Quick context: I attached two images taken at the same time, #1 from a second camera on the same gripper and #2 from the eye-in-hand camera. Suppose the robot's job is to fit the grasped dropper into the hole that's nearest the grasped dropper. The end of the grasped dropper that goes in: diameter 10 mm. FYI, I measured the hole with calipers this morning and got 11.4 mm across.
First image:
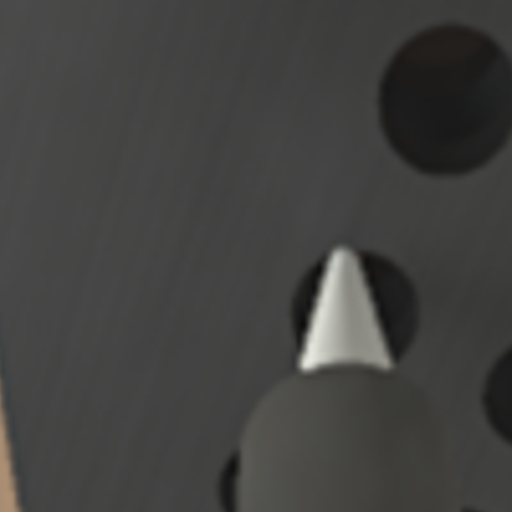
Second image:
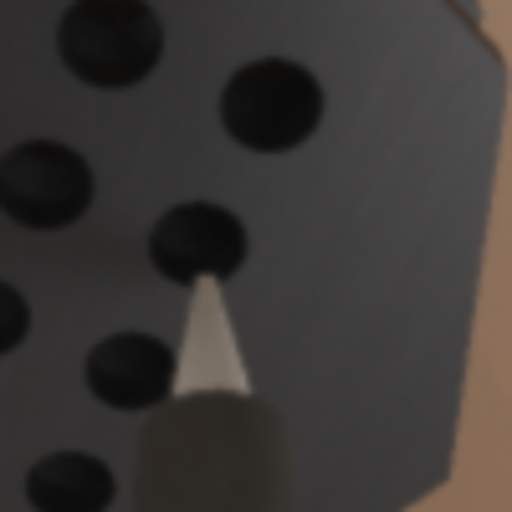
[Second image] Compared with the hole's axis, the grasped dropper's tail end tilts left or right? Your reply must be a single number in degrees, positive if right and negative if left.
0
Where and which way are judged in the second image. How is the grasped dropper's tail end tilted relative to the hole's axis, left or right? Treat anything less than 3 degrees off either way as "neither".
neither
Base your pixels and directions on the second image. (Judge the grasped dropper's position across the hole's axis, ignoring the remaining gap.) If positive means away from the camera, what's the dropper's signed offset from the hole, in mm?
+4.9 mm
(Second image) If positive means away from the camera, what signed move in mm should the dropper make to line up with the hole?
-4.9 mm
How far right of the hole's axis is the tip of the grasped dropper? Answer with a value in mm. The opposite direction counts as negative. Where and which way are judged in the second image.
0.6
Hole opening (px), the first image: (355, 315)
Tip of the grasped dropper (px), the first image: (343, 261)
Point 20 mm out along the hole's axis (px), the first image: (357, 435)
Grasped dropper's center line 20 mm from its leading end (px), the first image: (346, 378)
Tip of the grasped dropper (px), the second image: (205, 282)
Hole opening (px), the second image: (198, 245)
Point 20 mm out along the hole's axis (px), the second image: (203, 342)
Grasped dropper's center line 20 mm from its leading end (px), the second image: (210, 382)
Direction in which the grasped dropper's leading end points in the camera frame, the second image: [0.00, -0.54, 0.84]
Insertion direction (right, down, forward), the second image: [-0.01, -0.54, 0.84]
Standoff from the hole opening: 0.2 mm
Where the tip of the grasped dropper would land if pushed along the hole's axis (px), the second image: (205, 282)
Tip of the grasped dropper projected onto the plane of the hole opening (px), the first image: (343, 260)
